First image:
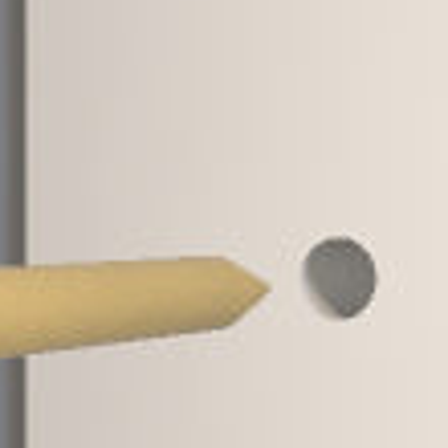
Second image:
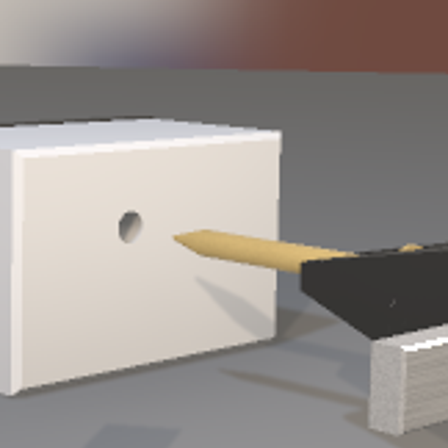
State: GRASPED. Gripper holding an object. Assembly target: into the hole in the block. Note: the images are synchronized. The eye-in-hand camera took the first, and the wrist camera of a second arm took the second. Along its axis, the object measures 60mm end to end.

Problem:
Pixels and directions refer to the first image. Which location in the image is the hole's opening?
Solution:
(338, 278)
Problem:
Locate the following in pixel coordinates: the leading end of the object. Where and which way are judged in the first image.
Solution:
(266, 288)
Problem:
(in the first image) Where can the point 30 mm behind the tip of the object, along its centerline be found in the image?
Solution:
(55, 307)
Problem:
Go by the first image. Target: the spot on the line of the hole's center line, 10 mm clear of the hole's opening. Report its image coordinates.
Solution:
(287, 275)
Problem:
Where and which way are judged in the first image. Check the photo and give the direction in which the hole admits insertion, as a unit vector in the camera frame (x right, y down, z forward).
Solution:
[0.30, 0.00, 0.95]
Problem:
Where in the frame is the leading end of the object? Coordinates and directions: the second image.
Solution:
(173, 237)
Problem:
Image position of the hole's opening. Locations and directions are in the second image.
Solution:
(130, 227)
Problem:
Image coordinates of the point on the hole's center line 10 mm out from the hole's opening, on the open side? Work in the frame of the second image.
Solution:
(162, 233)
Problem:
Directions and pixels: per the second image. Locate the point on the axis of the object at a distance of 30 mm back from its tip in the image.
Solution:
(285, 256)
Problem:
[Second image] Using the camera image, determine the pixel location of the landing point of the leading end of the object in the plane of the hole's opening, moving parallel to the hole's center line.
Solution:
(133, 230)
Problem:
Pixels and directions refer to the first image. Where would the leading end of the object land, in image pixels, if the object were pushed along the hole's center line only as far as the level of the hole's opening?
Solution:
(330, 290)
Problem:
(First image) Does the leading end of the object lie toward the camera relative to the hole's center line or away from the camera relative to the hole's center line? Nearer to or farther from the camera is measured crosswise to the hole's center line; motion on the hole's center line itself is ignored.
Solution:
Away
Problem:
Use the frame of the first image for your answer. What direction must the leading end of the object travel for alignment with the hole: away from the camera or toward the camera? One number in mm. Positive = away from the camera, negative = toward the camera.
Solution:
-0.7
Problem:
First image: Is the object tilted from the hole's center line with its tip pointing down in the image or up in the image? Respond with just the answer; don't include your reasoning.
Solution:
Up
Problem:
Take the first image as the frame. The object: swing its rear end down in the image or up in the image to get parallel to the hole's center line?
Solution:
Up
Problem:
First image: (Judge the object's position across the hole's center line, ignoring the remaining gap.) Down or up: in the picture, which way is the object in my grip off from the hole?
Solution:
down
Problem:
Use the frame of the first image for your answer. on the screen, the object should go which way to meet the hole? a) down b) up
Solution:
b
